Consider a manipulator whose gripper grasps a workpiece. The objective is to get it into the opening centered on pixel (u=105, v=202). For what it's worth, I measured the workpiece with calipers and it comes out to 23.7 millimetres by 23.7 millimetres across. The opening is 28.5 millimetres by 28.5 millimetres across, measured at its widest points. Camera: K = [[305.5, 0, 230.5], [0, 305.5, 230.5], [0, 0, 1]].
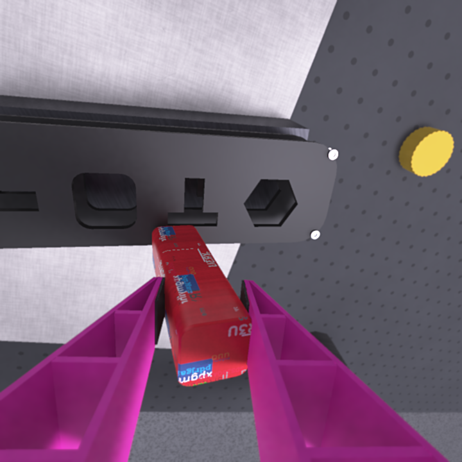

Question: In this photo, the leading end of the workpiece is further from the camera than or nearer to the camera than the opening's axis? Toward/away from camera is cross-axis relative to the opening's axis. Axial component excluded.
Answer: Further

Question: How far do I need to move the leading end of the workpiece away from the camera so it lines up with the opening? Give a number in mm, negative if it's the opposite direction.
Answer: -20.3

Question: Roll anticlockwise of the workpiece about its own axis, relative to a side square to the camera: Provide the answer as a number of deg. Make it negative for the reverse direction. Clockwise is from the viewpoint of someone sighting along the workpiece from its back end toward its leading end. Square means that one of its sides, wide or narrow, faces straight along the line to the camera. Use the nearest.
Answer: -20

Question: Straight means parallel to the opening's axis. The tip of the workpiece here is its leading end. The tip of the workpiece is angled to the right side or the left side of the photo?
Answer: It is angled to the left side.

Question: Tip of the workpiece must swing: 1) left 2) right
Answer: 2

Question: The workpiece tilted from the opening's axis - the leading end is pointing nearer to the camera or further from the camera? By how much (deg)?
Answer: Further, 4°

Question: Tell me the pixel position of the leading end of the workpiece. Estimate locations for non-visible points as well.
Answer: (174, 246)

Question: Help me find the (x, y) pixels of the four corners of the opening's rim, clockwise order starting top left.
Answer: (69, 172), (135, 174), (137, 228), (77, 229)

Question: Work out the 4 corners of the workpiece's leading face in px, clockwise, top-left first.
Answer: (153, 227), (195, 225), (194, 262), (153, 266)

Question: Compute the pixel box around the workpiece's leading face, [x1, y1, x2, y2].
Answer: [153, 225, 195, 266]

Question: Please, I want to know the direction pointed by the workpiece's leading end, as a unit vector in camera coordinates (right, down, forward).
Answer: [-0.32, -0.37, 0.87]

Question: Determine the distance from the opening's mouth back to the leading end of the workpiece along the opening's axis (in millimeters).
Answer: 1.7 mm

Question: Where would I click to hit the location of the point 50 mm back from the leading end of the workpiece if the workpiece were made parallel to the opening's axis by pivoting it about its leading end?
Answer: (182, 304)

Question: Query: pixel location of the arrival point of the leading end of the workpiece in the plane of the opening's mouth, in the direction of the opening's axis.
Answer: (174, 244)

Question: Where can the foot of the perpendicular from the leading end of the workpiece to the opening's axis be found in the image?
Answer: (105, 203)

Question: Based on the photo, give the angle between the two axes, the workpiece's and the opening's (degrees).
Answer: 7°

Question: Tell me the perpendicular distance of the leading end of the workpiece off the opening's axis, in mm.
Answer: 40.9 mm
